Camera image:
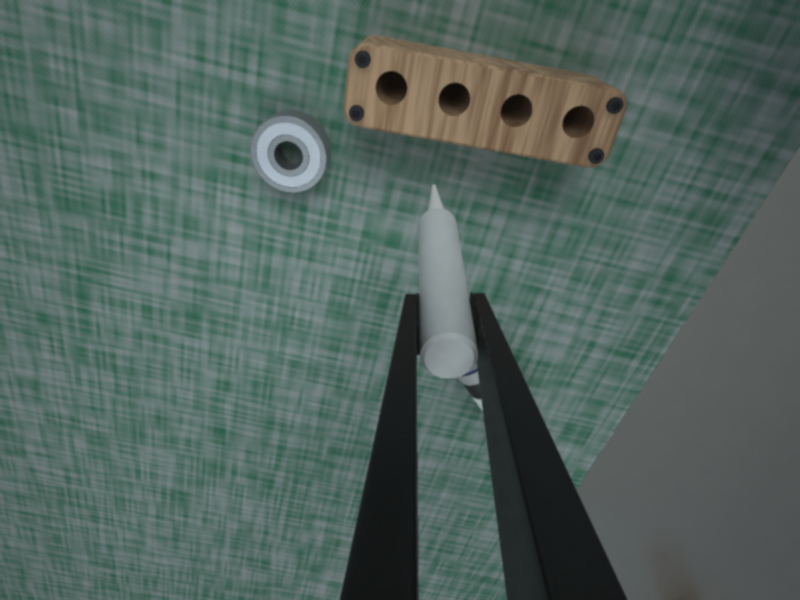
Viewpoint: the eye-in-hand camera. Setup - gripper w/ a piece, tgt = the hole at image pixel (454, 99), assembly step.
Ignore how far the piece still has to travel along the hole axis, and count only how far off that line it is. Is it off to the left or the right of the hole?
left
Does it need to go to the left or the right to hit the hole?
right
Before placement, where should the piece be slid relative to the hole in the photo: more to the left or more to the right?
It should be slid more to the right.
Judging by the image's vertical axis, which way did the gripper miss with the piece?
Down
